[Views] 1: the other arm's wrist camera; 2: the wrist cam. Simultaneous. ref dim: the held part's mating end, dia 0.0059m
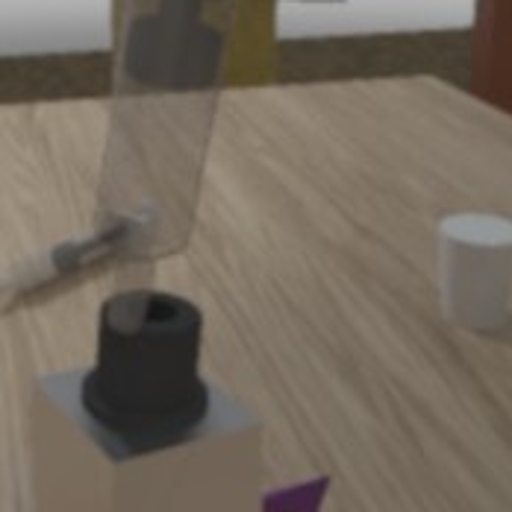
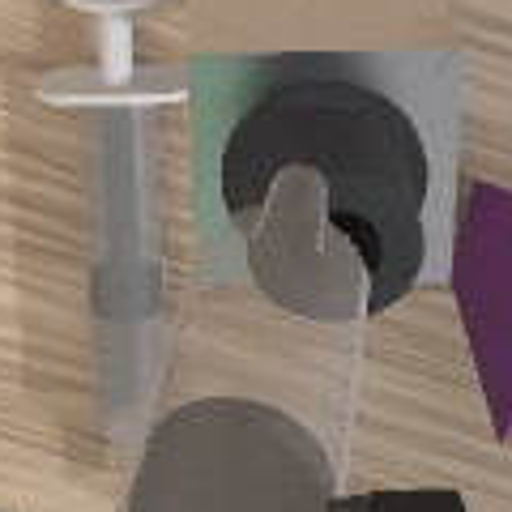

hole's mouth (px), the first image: x=151, y=310
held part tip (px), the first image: x=125, y=323
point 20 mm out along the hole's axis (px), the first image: x=161, y=181
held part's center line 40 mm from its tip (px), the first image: x=171, y=59
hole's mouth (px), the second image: x=336, y=251
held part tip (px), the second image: x=299, y=189
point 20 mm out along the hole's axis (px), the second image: x=359, y=389
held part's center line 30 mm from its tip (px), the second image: x=254, y=399
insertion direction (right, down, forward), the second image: [0.09, -0.42, 0.90]
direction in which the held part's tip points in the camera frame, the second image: [0.25, -0.41, 0.88]
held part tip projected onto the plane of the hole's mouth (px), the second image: x=299, y=186
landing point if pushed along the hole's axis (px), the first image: x=125, y=326
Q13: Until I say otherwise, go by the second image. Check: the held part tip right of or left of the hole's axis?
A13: left
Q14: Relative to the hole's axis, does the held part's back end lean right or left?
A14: left
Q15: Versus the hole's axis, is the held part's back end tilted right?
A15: no
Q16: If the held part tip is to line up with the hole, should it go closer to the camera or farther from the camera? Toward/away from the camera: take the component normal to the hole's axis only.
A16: farther
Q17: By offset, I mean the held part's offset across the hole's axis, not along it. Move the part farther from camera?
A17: Yes
